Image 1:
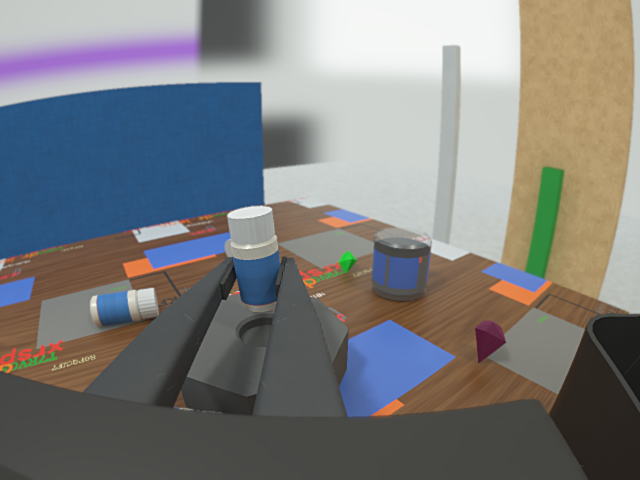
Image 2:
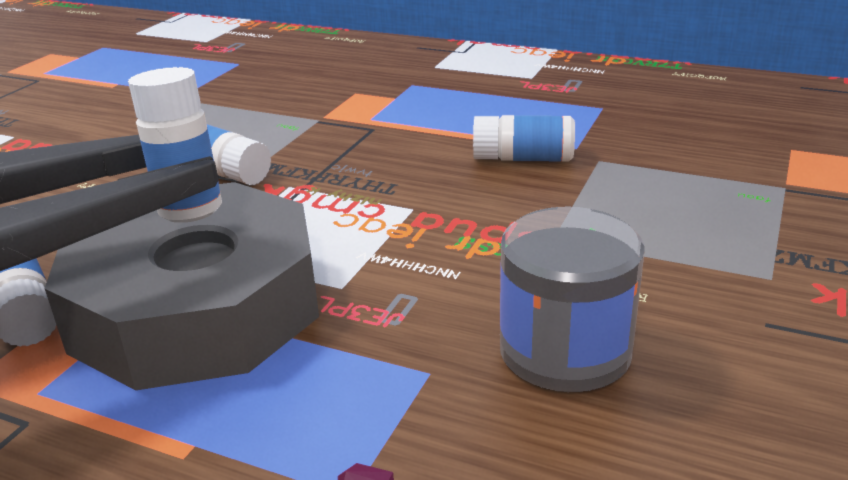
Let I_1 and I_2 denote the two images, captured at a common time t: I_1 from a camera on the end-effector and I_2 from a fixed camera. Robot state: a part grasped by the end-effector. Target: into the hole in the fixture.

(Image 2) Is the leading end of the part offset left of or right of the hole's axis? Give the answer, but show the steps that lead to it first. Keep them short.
Lower end at [191, 211], hole at [193, 246]
Gap along the axis ≈ 14.2 mm
Pushed straight in, it lands at [198, 245]
Its miss has a component of 4.9 px right
Scale that way ≈ 2.84 px/mm
Offset = 4.9 / 2.84 = 1.7 mm
Answer: right

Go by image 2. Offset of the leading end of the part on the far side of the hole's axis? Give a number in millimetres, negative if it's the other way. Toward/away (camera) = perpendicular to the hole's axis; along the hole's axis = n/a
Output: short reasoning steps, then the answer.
Image 2: lower end at [191, 211], hole at [193, 246]
Image 1: lower end at [264, 304], hole at [265, 329]
Let g be the gap along the axis, d the offset away from image 2's camera, and s the offset to the right in image 2
s ≈ 1.7 mm
In image 2 it looks 12.5 mm out along the axis: 0.87 g + 0.49 d = 12.5
In image 1 it looks 0.4 mm across the axis (right is positive): -0.93 d + 0.36 s = 0.4
Solving: g = 14.2 mm, d = 0.2 mm
Answer: 0.2

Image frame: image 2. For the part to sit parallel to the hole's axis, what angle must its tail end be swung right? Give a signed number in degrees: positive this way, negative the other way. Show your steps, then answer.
Lower end at [191, 211]
30 mm back along its center line: [173, 131]
If it were straight, that would be at [175, 133]
The difference has a component of 0.9 px left
At about 3.06 px/mm, that's 0.9 / 3.06 = 0.3 mm
Its tail end leans asin(0.3 / 30) = 1° that way, so its lower end points right
Answer: 1

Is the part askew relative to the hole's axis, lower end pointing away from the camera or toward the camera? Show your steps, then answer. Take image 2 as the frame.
If it were straight, the part would be seen about 63° from end-on
It's seen about 68° from end-on
Its tail end leans 68 - 63 = 5° away from the camera, so its lower end points toward the camera
Answer: toward
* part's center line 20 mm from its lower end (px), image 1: [258, 269]
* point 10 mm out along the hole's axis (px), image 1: [264, 313]
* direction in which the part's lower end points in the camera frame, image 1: [0.08, 0.94, 0.33]
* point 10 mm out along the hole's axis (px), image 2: [188, 223]
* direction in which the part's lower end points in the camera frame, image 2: [0.07, 0.89, 0.45]
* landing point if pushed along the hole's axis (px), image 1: [265, 327]
